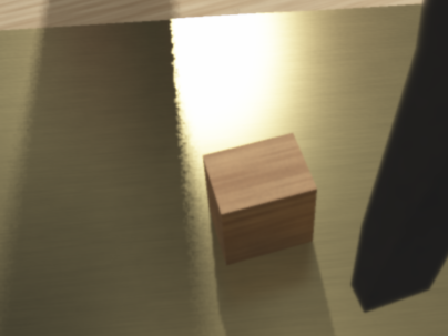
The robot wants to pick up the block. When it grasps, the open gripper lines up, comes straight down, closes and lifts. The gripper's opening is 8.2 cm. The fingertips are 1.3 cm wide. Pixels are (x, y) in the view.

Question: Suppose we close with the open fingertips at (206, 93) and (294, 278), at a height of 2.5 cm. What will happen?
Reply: It's held firmly, and lifts cleanly.
